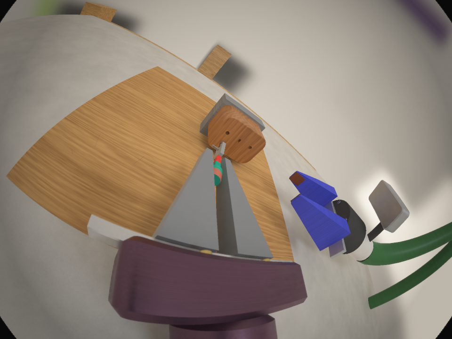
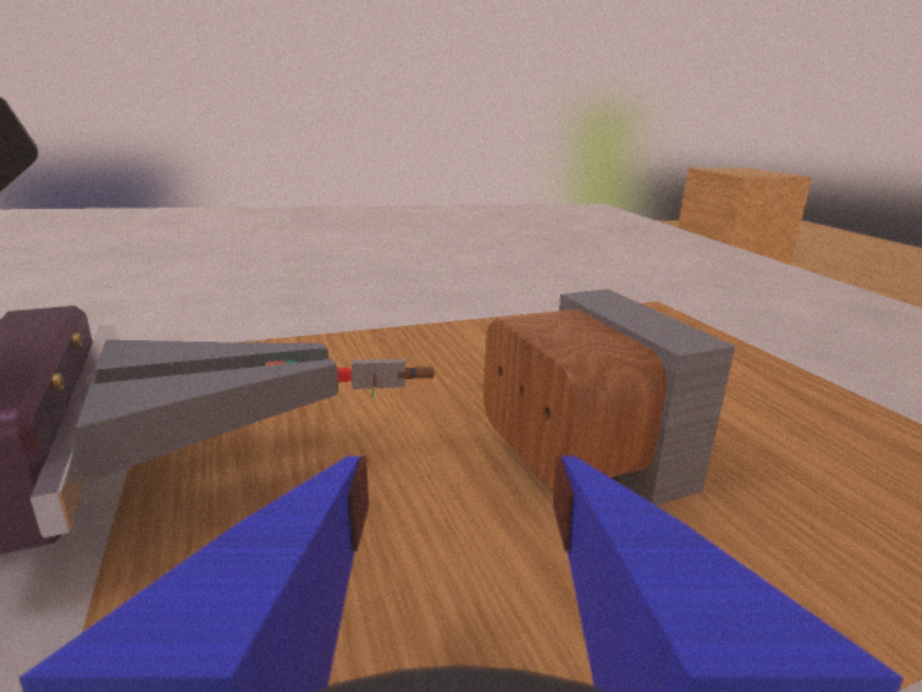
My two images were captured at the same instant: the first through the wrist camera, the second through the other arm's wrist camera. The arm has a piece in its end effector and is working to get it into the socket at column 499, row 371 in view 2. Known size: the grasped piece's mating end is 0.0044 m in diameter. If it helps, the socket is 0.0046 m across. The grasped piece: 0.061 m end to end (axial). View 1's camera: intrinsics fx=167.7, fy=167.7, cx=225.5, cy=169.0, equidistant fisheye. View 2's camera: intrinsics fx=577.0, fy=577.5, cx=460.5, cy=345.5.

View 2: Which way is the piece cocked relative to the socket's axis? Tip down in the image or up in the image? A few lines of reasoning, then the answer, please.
Tip at [433, 372]
30 mm back along its center line: [353, 374]
If it were straight, that would be at [356, 384]
The difference has a component of 10.3 px up in the image
At about 2.72 px/mm, that's 10.3 / 2.72 = 3.8 mm
Its tail end leans asin(3.8 / 30) = 7° that way, so its tip points down in the image
Answer: Down
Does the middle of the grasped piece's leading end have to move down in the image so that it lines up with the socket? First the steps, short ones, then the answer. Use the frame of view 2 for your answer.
Tip at [433, 372], socket at [499, 371]
Gap along the axis ≈ 24.3 mm
Pushed straight in, it lands at [490, 363]
Its miss has a component of 9.3 px up in the image
Scale that way ≈ 2.55 px/mm
Offset = 9.3 / 2.55 = 3.6 mm
Answer: Yes
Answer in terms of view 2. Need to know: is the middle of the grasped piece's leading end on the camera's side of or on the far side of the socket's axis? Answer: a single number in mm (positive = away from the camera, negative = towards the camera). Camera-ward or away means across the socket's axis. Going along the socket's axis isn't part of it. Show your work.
View 2: tip at [433, 372], socket at [499, 371]
View 1: tip at [222, 141], socket at [227, 133]
Let g be the gap along the axis, d the offset away from view 2's camera, and s the offset downward in view 2
s ≈ -3.7 mm
In view 2 it looks 25.2 mm out along the axis: 0.9 g + 0.43 d = 25.2
In view 1 it looks -6.2 mm across the axis (right is positive): -0.95 d - 0.31 s = -6.2
Solving: g = 24.3 mm, d = 7.7 mm
Answer: 7.7
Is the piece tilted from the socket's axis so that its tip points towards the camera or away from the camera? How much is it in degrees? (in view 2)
Towards, 11°
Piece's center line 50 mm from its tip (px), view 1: [215, 170]
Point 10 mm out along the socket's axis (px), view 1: [228, 137]
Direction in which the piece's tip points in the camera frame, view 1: [0.09, -0.56, 0.82]
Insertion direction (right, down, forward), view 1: [-0.07, -0.69, 0.72]
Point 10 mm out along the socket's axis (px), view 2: [476, 375]
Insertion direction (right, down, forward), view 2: [0.92, -0.13, 0.38]
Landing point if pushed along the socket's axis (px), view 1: [221, 129]
